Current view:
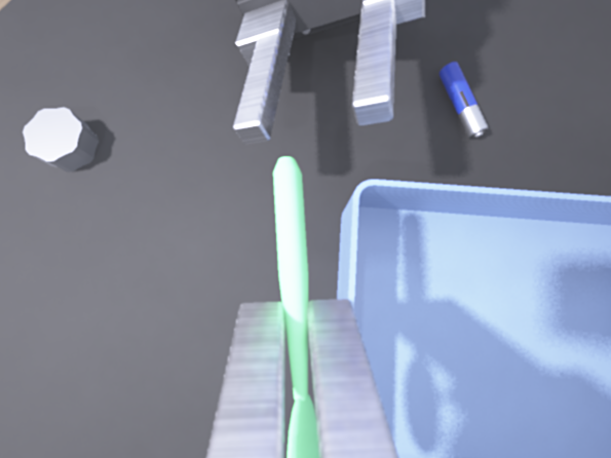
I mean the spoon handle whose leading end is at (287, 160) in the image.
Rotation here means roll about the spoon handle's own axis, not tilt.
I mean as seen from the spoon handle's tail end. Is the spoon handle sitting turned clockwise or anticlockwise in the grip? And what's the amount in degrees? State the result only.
16.6 degrees anticlockwise

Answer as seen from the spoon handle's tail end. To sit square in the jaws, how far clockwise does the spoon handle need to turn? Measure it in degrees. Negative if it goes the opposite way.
16.6

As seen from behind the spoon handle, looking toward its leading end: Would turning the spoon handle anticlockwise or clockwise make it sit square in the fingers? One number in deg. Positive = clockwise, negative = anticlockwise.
16.6

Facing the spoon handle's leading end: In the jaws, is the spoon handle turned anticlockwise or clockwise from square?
clockwise
